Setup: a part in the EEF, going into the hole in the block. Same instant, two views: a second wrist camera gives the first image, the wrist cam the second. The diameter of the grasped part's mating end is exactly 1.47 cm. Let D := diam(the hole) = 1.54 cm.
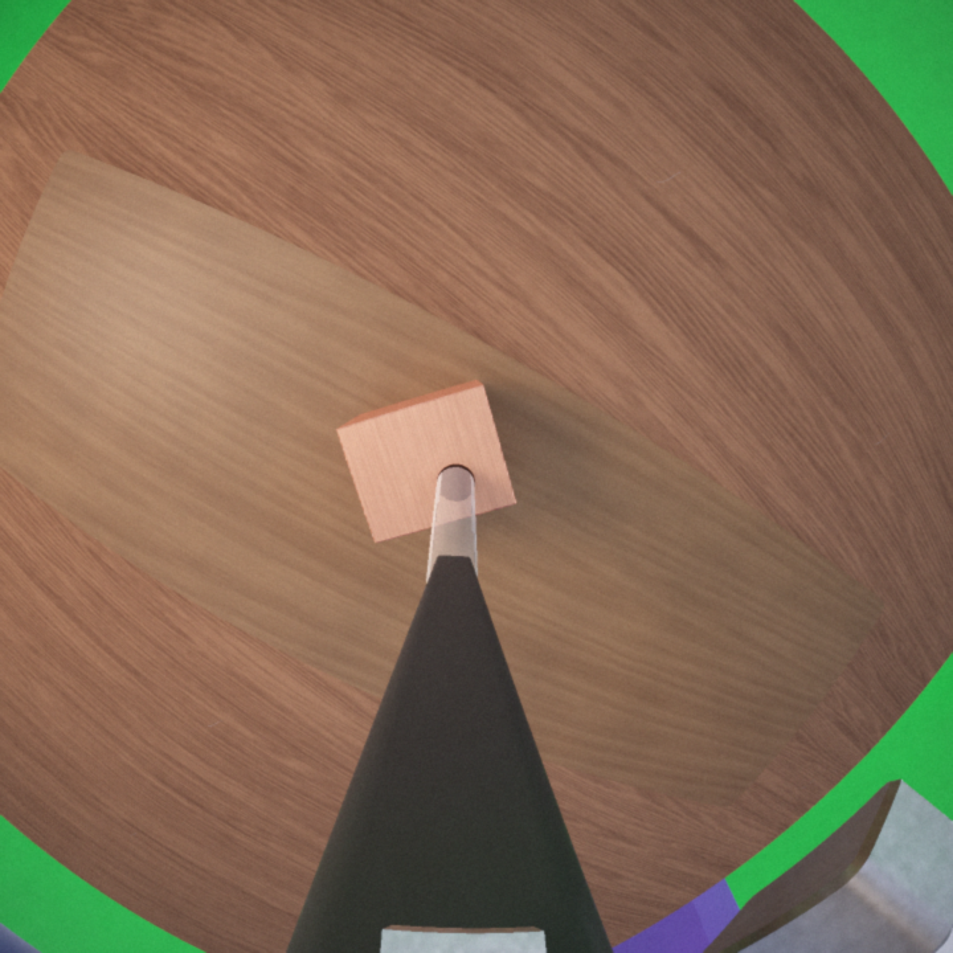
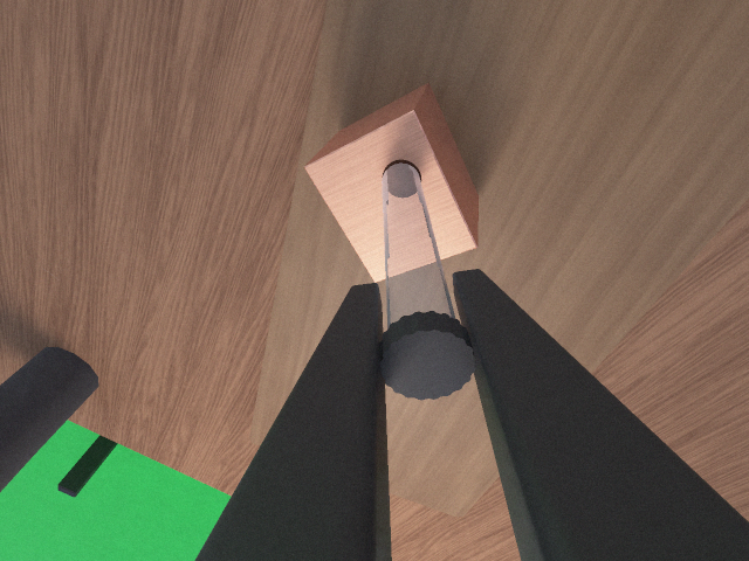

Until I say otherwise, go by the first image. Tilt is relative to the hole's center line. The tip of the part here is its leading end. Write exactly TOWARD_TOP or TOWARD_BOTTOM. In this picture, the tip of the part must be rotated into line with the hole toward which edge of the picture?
TOWARD_BOTTOM
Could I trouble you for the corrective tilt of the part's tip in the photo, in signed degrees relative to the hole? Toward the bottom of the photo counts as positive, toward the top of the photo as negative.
+12°
